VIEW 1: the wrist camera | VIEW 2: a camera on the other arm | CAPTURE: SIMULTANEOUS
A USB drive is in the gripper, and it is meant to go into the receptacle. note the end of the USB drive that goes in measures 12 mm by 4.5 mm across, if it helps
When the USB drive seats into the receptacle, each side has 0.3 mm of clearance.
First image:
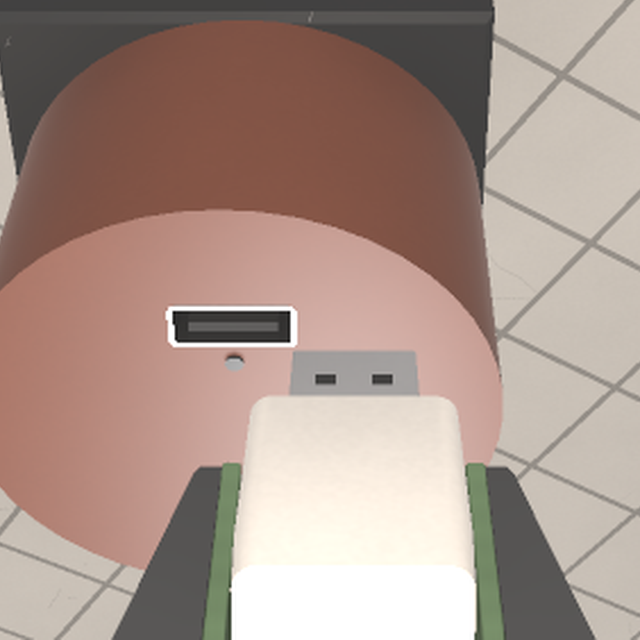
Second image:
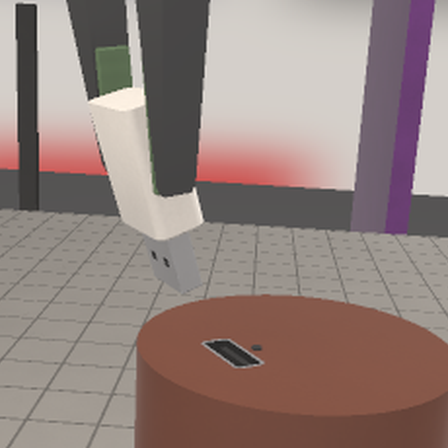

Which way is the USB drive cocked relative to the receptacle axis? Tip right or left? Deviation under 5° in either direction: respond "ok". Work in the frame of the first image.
ok

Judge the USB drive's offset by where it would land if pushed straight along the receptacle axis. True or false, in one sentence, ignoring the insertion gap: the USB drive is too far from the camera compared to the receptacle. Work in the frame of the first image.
False, it is not too far from the camera.

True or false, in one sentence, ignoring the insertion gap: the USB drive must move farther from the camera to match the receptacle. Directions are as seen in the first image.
True, it must move farther from the camera.

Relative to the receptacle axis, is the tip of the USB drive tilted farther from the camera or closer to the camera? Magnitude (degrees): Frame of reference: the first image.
farther, 18.1°
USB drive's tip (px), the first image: [354, 370]
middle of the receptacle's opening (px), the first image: [232, 326]
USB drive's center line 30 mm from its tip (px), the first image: [353, 572]
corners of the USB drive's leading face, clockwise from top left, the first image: [292, 349], [416, 349], [415, 391], [293, 390]
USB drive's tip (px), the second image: [178, 281]
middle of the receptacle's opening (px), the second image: [232, 352]
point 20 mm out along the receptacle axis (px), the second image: [238, 246]
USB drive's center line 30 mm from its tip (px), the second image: [136, 128]
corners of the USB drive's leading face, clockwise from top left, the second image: [154, 277], [174, 268], [203, 285], [182, 295]
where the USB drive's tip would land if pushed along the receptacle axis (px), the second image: [176, 332]
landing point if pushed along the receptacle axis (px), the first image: [354, 292]
